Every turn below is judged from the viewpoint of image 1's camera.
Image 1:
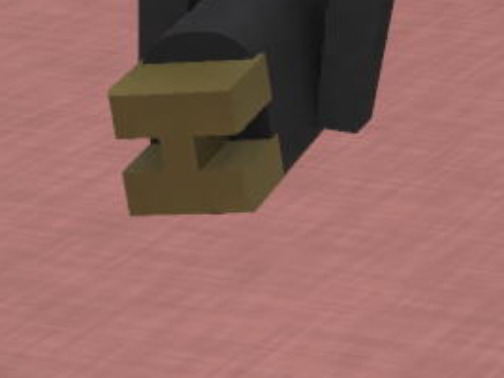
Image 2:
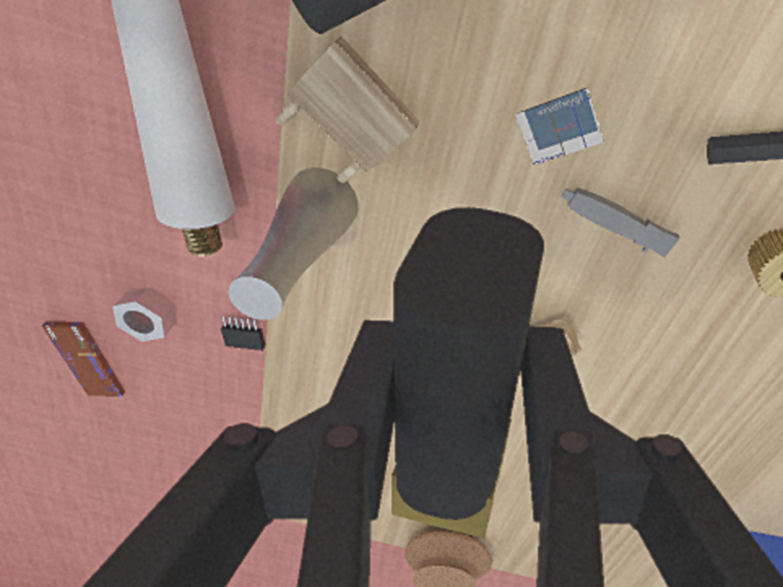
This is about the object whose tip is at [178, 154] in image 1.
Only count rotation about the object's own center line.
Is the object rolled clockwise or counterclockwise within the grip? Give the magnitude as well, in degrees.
13 degrees counterclockwise
